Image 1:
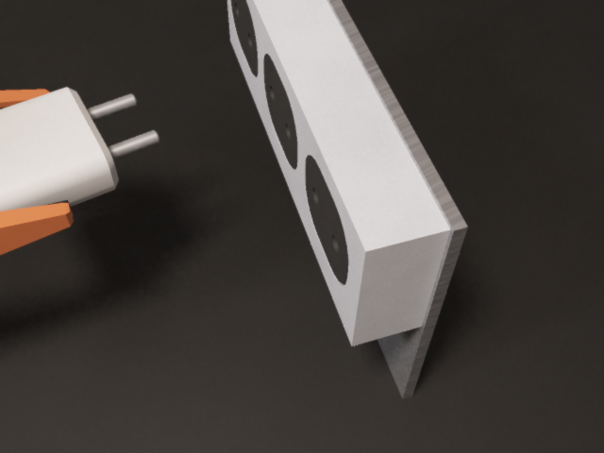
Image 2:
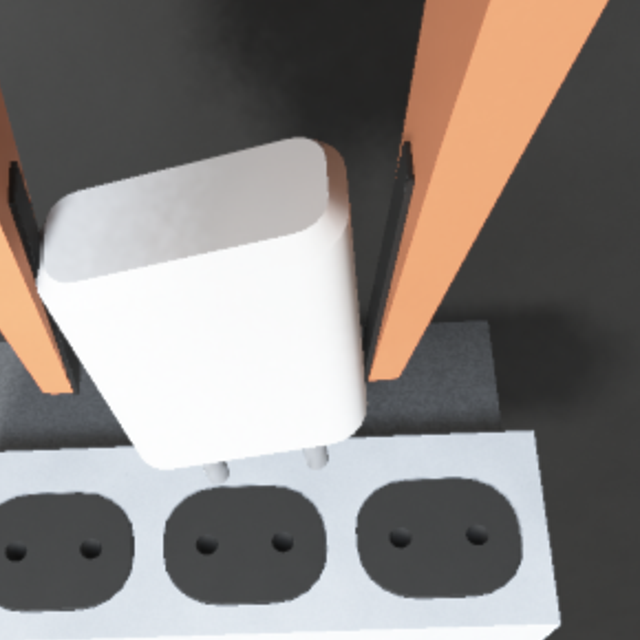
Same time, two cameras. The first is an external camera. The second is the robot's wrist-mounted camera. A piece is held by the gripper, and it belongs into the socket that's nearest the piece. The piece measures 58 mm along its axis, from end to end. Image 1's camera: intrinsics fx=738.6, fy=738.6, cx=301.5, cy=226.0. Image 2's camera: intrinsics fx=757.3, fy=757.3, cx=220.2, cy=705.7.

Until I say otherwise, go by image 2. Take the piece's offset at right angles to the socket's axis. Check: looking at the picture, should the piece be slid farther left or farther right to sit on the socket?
Farther left
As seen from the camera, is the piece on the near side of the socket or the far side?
near
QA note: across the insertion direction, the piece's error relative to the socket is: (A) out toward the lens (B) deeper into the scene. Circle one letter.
A
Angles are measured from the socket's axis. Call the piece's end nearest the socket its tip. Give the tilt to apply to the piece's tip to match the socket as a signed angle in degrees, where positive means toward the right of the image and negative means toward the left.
-11.8°
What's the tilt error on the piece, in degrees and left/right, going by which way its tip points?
11.8° right
